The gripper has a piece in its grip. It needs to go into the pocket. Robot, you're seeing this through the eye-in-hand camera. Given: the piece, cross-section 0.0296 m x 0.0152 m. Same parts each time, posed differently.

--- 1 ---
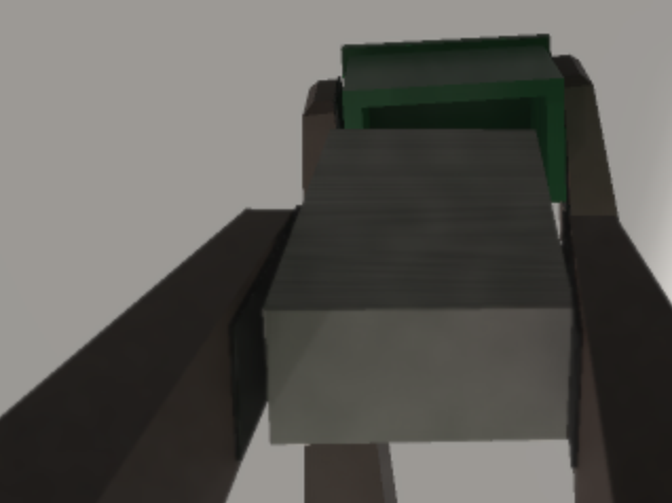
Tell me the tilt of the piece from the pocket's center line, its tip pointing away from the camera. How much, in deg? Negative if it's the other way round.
-2
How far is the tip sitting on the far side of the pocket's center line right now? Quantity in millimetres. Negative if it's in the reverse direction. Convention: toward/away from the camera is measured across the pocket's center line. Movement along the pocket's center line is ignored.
-2.8
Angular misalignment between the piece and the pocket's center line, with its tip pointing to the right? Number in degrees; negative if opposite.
4
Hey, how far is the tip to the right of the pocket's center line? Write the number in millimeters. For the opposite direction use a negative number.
-4.3

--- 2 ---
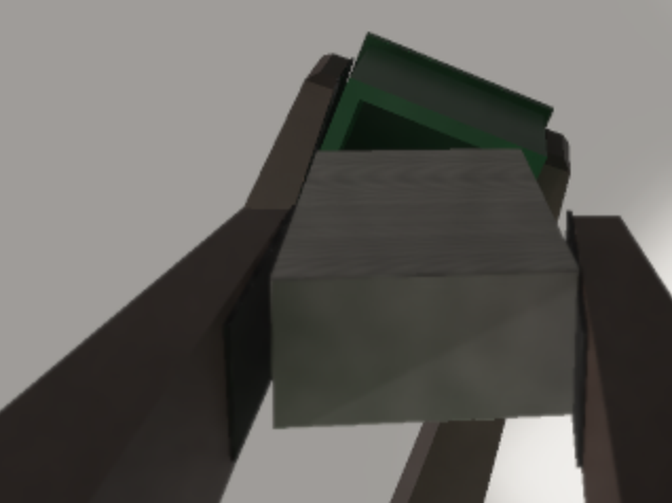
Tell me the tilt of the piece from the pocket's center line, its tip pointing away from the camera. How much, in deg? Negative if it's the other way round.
7
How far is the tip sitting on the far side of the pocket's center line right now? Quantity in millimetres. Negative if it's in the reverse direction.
-5.6
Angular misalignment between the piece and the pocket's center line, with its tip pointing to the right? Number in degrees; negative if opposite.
-5
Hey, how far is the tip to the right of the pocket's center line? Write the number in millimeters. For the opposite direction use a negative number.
0.2

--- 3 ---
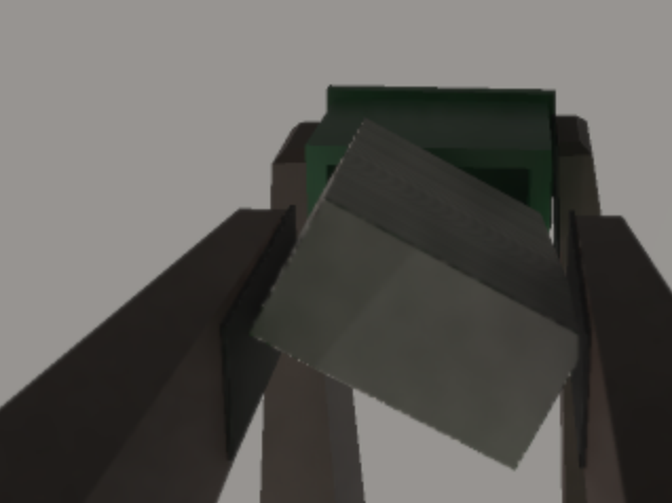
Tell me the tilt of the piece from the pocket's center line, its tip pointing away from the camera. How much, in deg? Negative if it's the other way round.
10
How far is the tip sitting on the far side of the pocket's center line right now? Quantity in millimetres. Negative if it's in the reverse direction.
-2.3
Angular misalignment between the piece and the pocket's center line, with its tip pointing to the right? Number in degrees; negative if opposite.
-2

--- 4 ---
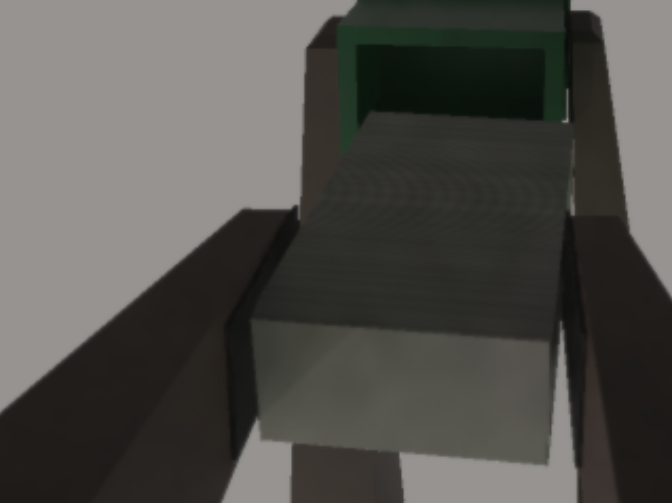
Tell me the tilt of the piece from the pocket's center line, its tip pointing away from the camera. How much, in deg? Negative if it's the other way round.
-6
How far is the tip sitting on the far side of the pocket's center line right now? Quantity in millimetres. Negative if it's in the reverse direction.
3.3
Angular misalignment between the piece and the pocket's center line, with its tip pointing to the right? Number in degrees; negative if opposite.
3
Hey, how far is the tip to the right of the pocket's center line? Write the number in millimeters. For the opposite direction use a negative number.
5.8
